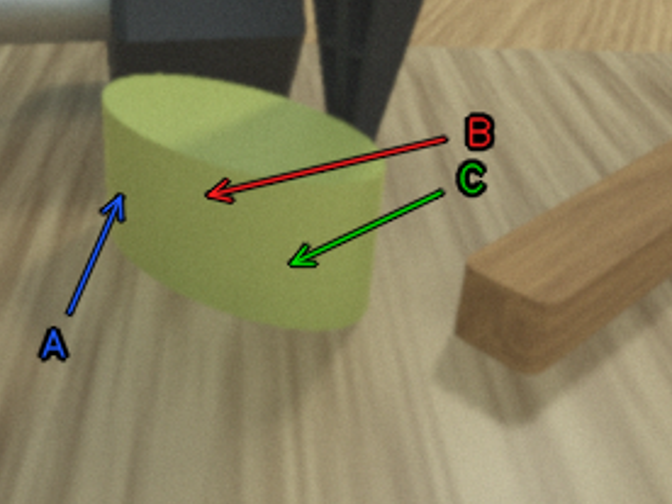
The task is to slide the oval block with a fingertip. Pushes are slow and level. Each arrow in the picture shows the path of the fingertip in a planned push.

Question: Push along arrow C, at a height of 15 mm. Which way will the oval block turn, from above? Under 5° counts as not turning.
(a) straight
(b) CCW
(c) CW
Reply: c
